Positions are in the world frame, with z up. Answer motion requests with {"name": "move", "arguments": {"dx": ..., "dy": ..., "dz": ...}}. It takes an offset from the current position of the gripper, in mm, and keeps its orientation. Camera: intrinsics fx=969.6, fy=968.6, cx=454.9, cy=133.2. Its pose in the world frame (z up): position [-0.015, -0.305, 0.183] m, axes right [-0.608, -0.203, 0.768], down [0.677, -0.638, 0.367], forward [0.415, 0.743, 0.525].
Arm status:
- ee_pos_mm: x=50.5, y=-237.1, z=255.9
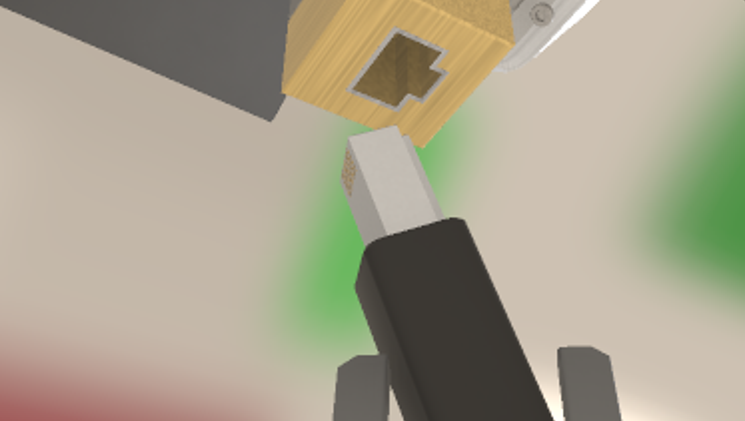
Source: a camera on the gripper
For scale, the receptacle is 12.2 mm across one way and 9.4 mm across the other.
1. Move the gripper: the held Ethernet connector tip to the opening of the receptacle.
{"name": "move", "arguments": {"dx": -7.2, "dy": 11.0, "dz": 1.8}}
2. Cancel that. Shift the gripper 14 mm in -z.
{"name": "move", "arguments": {"dx": 0.0, "dy": 0.0, "dz": -14.0}}
